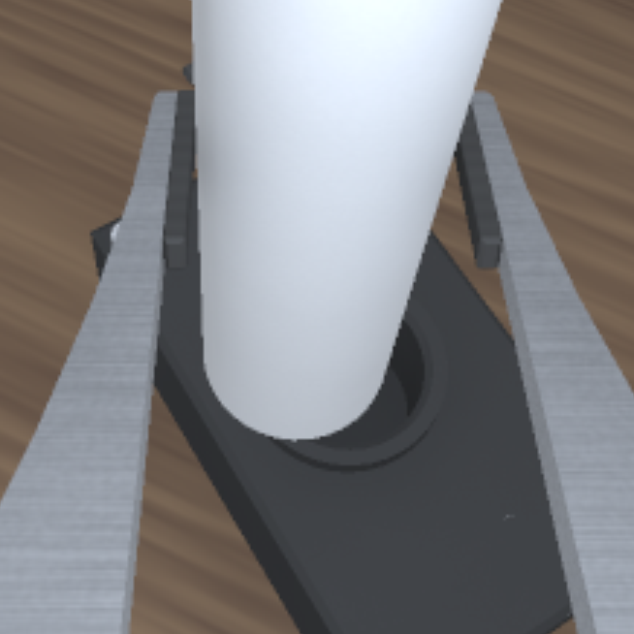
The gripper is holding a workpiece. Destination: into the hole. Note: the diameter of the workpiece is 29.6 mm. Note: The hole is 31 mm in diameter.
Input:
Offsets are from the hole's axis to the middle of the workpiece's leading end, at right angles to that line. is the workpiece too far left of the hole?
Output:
yes
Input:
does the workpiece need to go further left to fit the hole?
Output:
no
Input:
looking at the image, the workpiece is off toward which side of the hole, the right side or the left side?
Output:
the left side
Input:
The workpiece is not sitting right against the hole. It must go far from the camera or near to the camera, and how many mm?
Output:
Far from the camera, by 14.5 mm.
